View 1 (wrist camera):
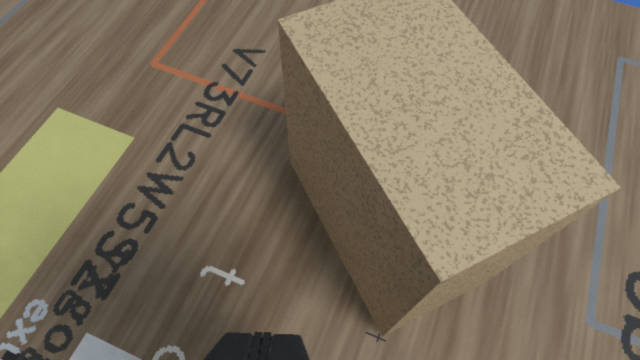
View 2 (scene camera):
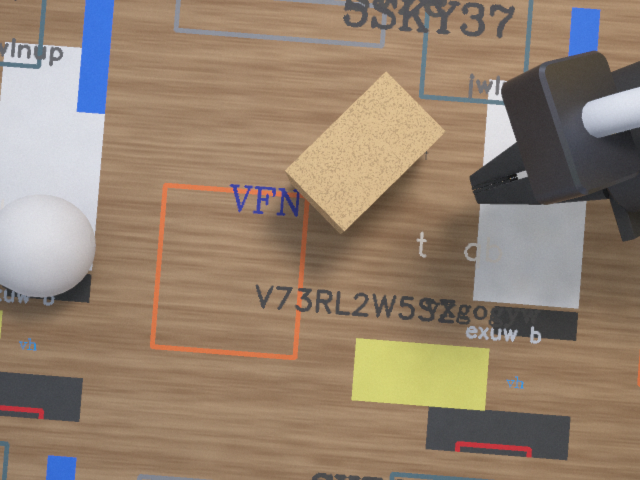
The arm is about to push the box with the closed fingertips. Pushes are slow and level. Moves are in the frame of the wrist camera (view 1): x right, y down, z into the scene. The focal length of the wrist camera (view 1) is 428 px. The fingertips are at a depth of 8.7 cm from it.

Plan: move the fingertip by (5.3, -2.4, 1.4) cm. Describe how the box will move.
It slides, and turns counterclockwise by about 35° (seen from above).

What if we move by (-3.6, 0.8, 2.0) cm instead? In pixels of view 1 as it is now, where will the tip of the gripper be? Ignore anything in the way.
(130, 350)

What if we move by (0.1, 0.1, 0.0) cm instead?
(266, 357)

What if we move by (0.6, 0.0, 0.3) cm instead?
(295, 346)
